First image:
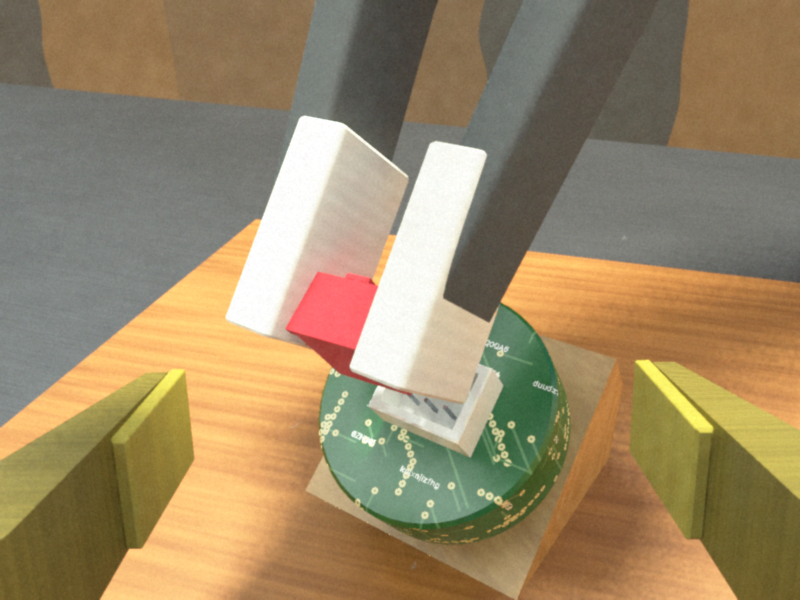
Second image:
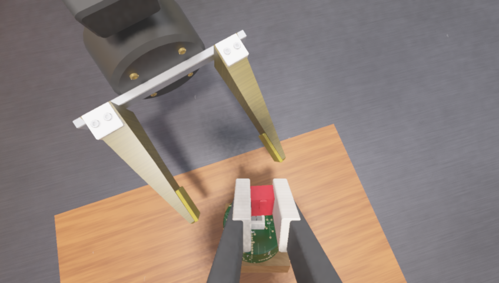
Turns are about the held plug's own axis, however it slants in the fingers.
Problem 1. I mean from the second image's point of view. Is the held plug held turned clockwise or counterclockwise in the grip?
Counterclockwise
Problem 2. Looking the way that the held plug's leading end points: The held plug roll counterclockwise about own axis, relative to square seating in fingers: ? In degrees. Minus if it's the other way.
+4
